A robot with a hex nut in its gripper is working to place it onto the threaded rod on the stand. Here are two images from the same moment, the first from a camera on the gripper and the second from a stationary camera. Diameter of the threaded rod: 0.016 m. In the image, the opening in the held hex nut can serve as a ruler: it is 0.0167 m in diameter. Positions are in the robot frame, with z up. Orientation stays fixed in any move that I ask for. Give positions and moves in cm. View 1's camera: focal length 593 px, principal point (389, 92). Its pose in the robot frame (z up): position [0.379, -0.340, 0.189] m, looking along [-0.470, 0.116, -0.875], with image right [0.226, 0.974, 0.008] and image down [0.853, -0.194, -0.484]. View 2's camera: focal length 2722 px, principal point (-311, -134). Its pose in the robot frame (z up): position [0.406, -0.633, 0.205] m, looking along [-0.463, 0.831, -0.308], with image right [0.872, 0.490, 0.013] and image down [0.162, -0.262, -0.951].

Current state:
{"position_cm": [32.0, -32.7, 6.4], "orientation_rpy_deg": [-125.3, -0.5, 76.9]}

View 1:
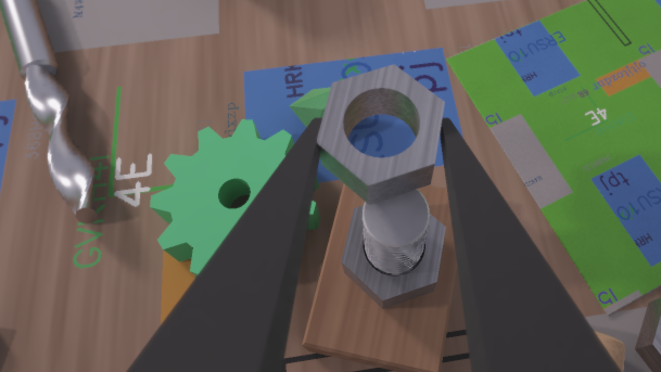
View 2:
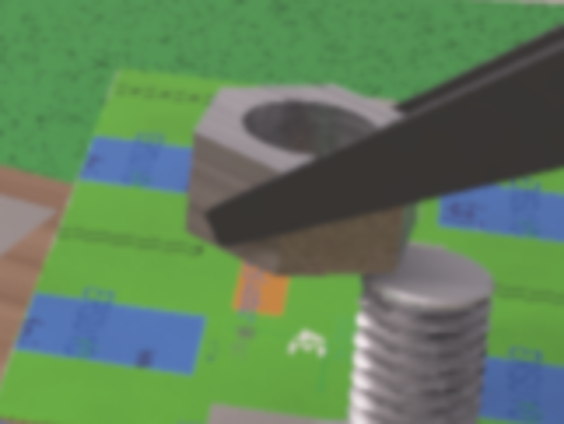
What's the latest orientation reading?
[-125.3, -0.5, 76.9]
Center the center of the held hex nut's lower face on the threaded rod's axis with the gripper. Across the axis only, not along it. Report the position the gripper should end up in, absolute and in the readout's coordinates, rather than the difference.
[33.6, -32.7, 6.4]
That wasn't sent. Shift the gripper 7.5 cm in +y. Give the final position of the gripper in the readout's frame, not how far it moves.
[32.0, -25.2, 6.4]
